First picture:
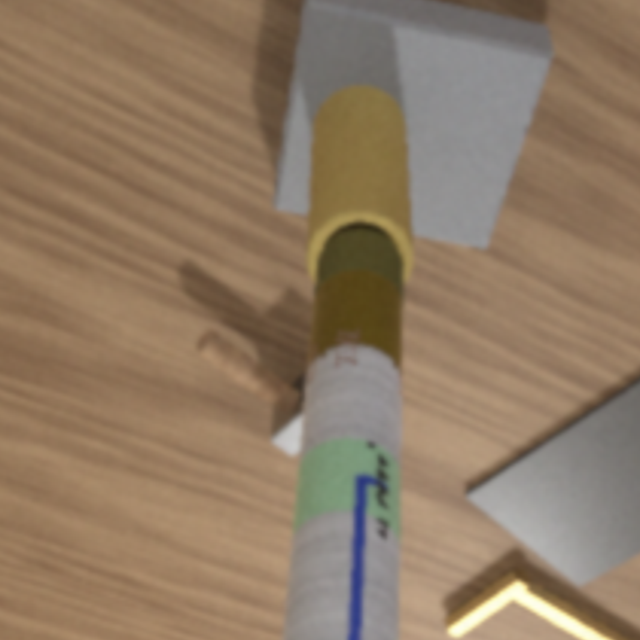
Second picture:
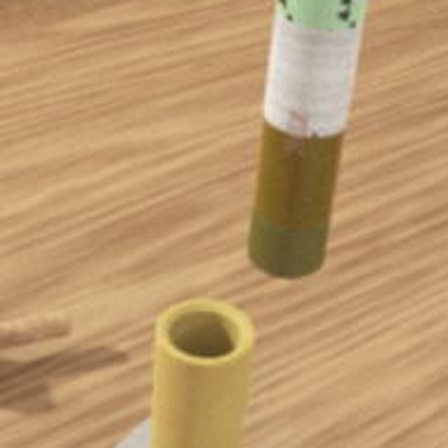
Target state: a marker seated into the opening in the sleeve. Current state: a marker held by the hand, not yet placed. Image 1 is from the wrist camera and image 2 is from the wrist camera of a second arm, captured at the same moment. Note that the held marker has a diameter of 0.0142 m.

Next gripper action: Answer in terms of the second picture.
Shift the marker 13.6 mm left and 4.7 mm farther from the camera. Then slide it straight in.
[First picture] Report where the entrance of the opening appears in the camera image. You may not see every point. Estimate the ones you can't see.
(360, 260)
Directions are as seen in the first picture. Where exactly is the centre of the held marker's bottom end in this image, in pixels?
(360, 265)
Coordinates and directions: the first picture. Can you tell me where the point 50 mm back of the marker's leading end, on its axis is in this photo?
(348, 482)
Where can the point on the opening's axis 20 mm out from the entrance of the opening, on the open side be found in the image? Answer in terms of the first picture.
(360, 327)
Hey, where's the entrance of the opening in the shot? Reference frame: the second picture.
(205, 330)
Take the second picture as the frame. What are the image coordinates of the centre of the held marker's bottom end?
(284, 259)
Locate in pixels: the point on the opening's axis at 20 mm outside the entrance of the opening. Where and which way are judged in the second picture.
(212, 249)
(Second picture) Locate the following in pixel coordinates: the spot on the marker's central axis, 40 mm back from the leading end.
(313, 62)
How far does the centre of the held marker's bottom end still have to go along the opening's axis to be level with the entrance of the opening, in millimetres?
23.2 mm
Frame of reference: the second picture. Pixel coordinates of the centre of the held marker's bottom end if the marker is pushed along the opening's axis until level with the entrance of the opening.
(272, 353)
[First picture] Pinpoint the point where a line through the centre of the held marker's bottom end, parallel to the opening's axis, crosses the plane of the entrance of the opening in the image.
(359, 187)
